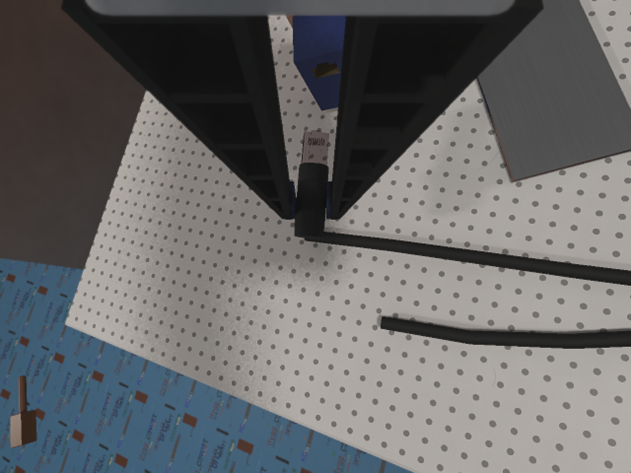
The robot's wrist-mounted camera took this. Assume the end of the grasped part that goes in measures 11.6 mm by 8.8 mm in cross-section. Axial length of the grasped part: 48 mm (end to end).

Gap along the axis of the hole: 31.7 mm

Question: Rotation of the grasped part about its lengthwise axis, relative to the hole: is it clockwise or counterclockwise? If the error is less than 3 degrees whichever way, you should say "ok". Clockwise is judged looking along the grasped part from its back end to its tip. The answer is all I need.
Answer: Clockwise

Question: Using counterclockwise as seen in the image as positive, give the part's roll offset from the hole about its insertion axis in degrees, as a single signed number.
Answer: -19
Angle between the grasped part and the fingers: 101 degrees

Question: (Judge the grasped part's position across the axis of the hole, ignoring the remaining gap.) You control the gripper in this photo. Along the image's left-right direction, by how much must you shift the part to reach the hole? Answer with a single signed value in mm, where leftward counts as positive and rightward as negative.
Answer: -5.7 mm

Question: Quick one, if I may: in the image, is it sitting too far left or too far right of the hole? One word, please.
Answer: left

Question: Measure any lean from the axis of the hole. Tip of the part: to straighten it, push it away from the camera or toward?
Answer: Away

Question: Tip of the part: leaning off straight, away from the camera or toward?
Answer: Toward
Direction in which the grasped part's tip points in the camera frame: [0.07, -0.99, 0.10]
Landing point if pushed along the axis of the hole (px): (313, 74)
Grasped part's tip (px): (316, 134)

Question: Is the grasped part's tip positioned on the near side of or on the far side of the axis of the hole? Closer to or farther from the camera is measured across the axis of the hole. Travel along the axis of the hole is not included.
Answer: Far side

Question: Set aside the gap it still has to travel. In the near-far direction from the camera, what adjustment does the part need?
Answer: Move it nearer the camera.
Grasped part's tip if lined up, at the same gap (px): (328, 131)
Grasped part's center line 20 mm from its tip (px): (313, 176)

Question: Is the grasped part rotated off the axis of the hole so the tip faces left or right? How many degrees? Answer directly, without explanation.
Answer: 7 degrees right

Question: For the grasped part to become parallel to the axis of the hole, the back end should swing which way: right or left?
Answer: Right
